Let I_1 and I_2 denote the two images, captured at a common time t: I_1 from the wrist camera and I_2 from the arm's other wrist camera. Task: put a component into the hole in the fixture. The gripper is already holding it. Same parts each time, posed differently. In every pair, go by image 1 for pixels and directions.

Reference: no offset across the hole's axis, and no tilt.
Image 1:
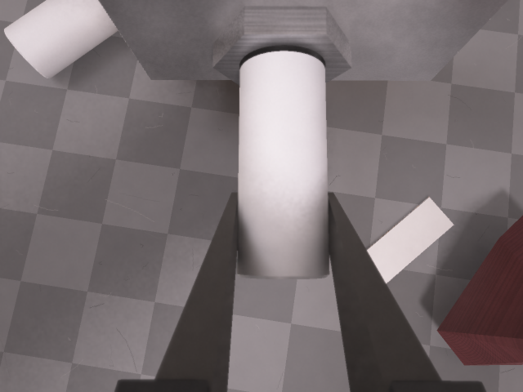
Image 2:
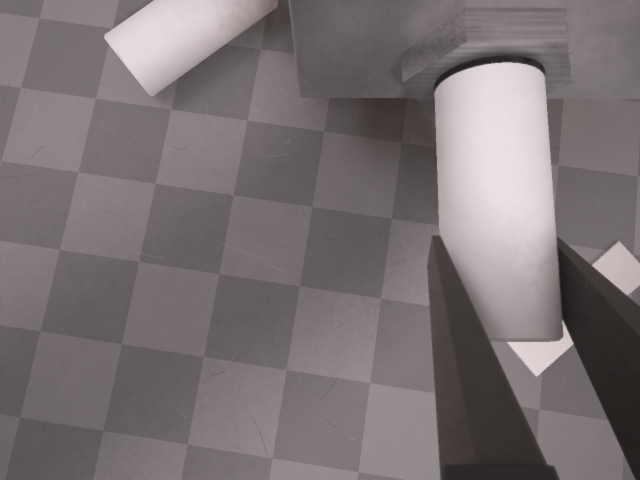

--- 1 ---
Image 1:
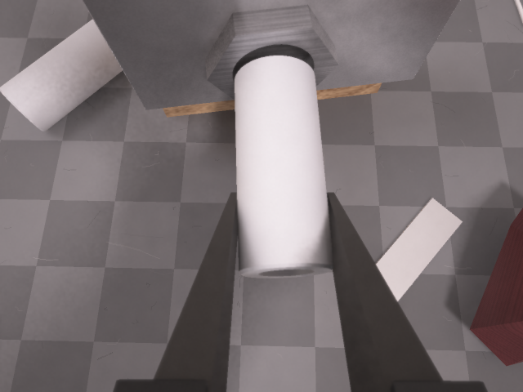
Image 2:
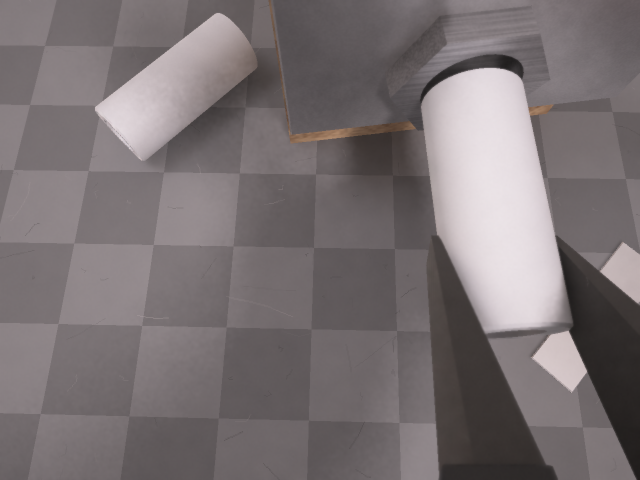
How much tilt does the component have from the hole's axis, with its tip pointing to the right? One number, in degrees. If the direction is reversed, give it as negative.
5

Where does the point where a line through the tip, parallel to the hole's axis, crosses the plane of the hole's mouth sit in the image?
(273, 76)

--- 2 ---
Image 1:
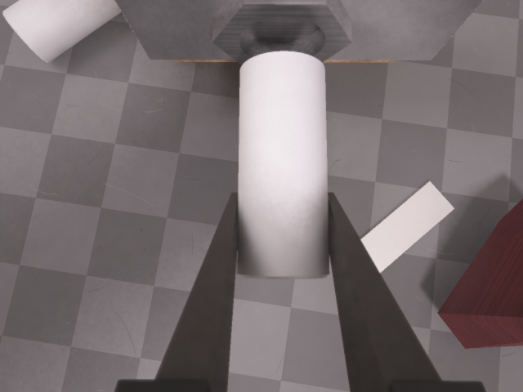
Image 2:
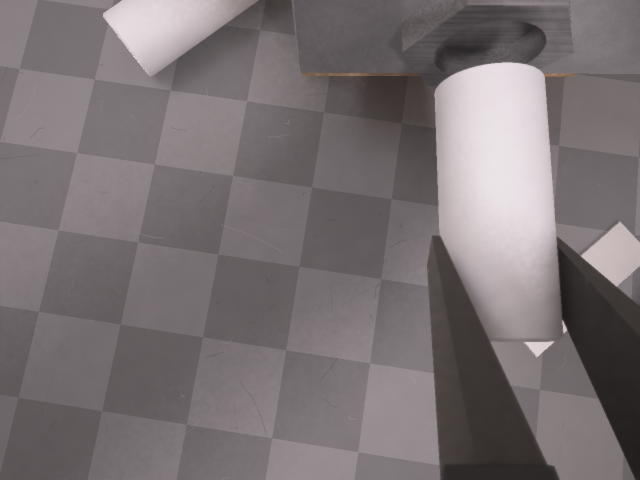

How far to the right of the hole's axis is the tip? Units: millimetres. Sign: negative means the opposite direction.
0

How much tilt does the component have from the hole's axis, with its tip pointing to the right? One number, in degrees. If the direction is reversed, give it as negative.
0

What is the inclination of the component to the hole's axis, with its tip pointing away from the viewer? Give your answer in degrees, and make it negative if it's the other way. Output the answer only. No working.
0

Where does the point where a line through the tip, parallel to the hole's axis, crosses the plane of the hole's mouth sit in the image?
(282, 45)

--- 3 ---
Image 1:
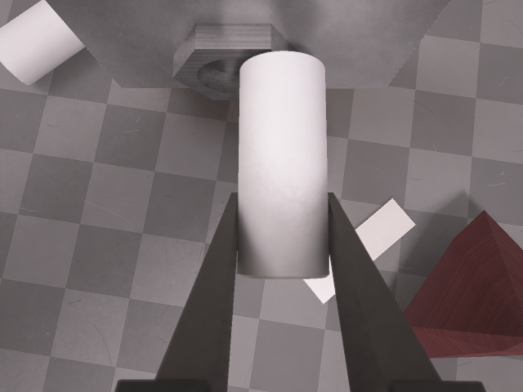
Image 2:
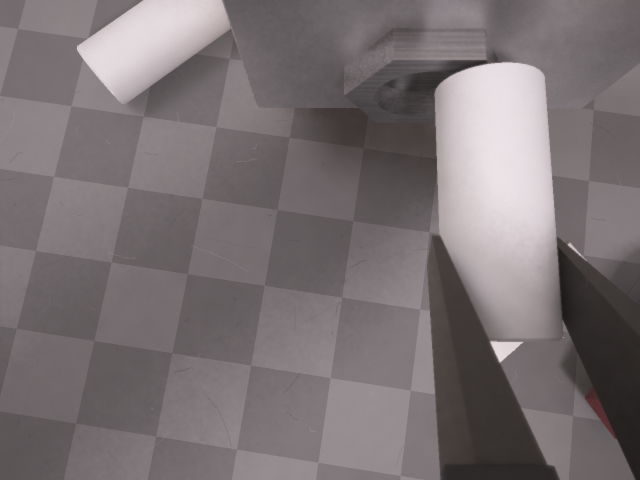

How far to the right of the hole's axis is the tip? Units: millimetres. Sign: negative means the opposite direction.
18

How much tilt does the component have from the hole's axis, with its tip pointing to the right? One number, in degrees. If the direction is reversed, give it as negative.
0

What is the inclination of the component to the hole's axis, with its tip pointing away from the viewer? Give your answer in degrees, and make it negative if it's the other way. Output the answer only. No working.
0

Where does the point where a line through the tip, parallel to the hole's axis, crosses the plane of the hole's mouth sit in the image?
(282, 66)

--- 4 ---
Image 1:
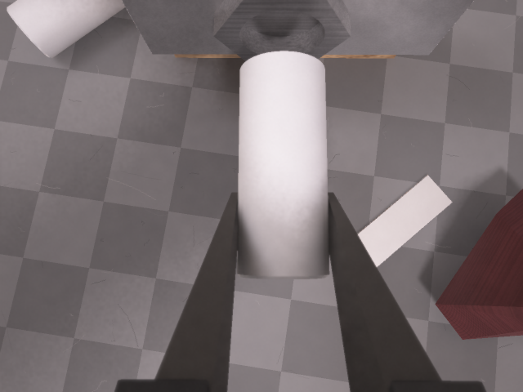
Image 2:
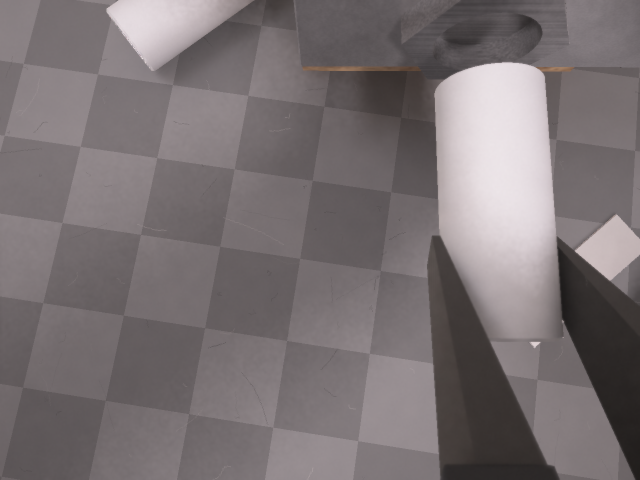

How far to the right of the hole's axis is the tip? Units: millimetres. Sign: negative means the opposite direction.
0

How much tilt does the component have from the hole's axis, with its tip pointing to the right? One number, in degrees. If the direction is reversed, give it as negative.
0

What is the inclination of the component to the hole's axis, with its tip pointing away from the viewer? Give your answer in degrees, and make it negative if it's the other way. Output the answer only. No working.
0

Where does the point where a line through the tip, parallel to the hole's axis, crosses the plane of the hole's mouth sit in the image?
(282, 36)

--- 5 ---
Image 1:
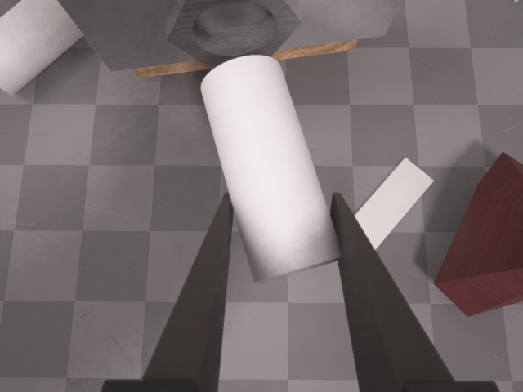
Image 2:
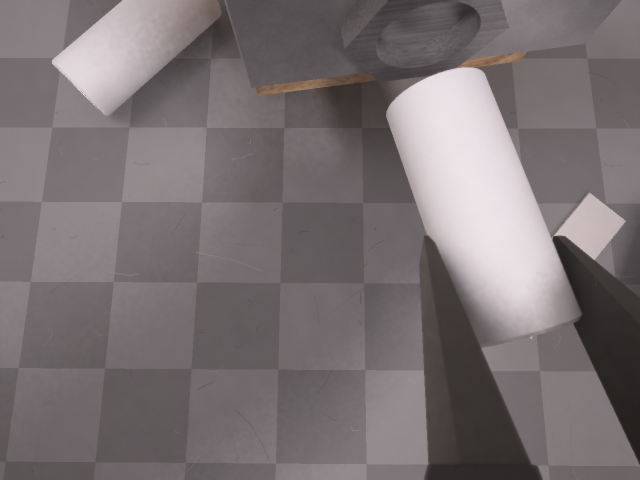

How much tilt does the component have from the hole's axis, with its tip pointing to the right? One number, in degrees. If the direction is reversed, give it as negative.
-8

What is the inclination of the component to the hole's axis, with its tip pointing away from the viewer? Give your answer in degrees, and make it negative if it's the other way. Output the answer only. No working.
0

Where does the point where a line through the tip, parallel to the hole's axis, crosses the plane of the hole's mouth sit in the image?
(235, 38)
